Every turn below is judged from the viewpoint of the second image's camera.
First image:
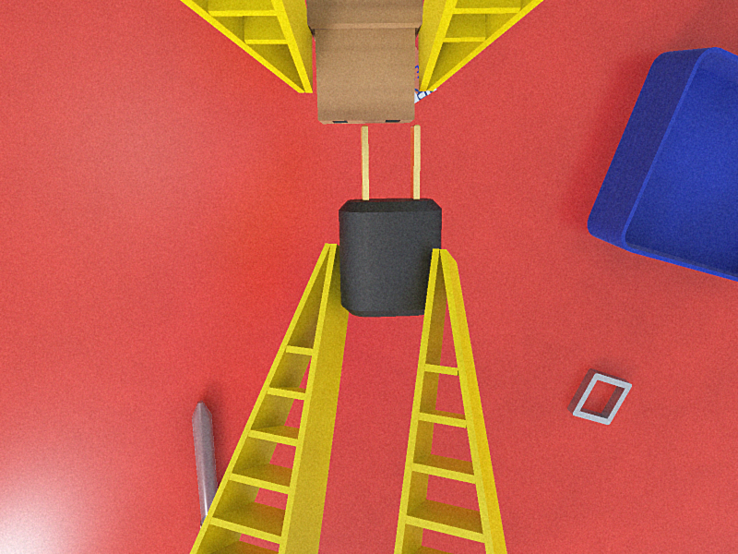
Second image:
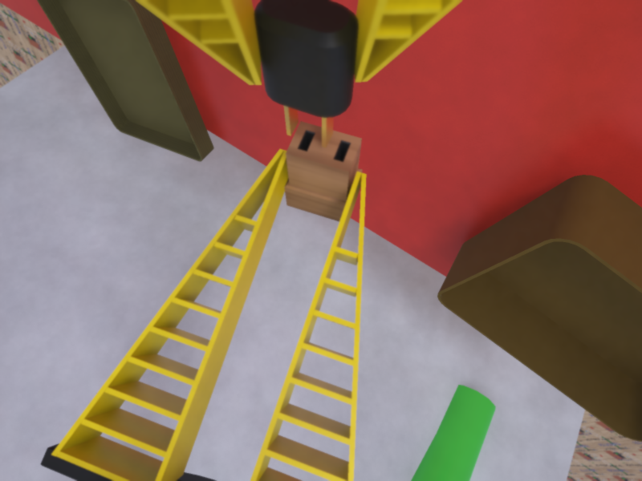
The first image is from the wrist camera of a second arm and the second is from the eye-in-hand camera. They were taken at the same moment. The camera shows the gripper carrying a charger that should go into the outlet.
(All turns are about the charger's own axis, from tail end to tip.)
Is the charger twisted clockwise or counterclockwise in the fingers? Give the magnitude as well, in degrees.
25 deg clockwise

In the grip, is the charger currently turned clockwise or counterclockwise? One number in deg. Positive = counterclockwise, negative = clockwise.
-25
